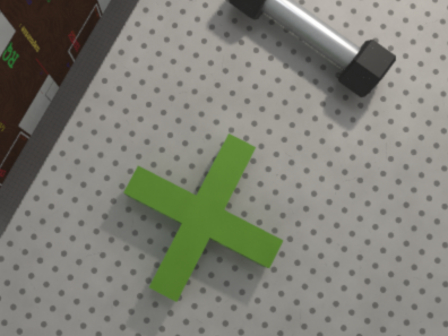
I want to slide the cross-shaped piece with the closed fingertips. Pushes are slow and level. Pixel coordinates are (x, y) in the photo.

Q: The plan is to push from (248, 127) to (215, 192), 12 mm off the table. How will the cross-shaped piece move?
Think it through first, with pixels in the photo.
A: In the photo, it goes mostly down.
The center of mass is at (202, 217).
The push's line passes through the center of mass.
Pushing down, through the center of mass, slides it with almost no turn.
Answer: It slides along with almost no turn.
